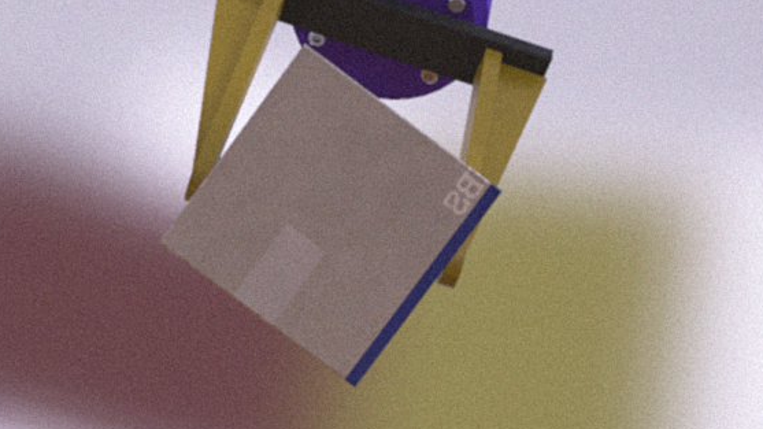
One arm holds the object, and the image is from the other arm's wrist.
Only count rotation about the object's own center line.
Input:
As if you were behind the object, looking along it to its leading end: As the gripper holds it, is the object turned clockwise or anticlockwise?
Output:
anticlockwise
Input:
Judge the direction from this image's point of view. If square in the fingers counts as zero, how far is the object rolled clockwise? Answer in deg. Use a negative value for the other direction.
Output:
18
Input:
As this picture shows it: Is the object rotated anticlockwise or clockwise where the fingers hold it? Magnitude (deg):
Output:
clockwise, 18°
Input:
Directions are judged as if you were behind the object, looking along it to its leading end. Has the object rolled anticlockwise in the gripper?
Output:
yes
